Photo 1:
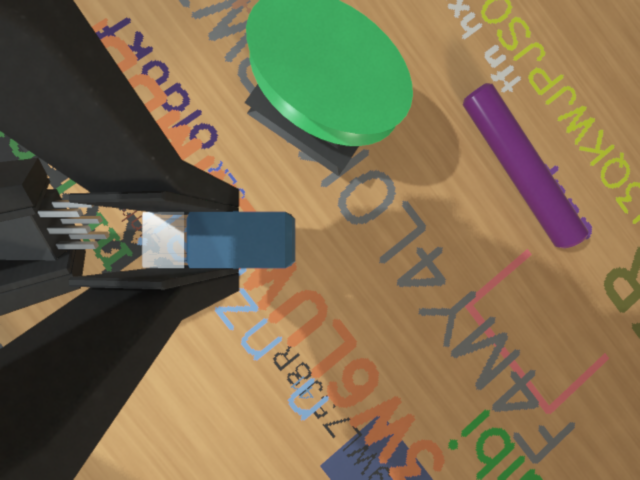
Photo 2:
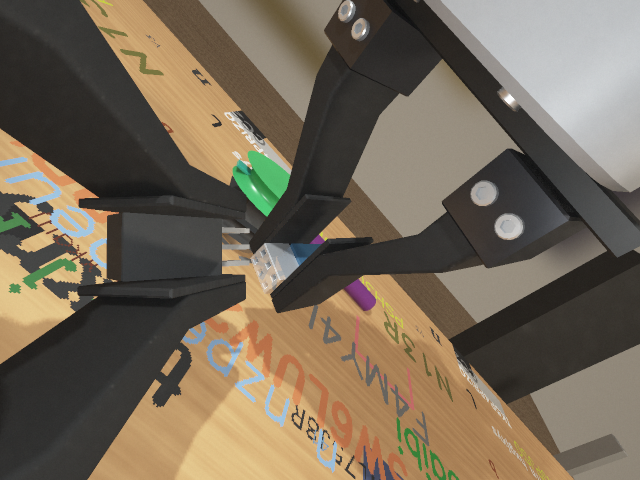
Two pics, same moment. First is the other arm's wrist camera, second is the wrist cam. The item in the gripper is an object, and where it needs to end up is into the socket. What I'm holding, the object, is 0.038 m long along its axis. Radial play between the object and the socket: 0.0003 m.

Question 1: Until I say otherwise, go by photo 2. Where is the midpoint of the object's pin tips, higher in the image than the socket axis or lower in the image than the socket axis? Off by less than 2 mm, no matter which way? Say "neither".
Higher
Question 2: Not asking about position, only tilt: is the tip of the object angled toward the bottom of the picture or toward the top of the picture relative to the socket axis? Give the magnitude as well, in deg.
Up, 0.6°
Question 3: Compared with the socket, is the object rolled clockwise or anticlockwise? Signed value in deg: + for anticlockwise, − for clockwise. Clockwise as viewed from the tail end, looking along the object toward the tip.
-33.4
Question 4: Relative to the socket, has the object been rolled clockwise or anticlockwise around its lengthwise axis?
Clockwise
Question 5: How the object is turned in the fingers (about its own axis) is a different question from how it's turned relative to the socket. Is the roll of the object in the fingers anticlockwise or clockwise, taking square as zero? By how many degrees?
Clockwise, 0.1°
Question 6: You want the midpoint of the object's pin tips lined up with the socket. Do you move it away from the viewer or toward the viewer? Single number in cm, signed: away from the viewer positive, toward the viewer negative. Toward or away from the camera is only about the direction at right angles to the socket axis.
0.41
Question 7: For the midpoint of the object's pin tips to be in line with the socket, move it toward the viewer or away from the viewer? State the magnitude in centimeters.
Away, 0.41 cm
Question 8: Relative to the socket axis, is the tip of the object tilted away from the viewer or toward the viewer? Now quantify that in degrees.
Toward, 1.6°
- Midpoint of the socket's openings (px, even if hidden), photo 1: x=151, y=240
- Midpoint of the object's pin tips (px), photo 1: x=94, y=224
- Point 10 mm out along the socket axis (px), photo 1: x=119, y=240
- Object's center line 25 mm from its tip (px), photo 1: x=11, y=224
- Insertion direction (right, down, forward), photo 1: [1.00, 0.00, -0.08]
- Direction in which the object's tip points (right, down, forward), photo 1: [0.99, 0.01, -0.11]
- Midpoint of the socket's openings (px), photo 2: x=263, y=268
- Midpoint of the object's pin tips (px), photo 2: x=243, y=246
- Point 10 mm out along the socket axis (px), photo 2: x=240, y=269
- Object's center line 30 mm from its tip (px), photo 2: x=147, y=246
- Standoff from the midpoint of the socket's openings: 1.20 cm
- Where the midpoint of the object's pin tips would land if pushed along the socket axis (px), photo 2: x=271, y=247
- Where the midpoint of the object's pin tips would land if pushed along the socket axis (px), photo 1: x=136, y=224
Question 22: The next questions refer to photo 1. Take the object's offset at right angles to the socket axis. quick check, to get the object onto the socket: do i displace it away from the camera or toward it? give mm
away from the camera, 7.3 mm
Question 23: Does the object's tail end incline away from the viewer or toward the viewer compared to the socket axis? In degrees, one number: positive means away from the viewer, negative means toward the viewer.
1.7
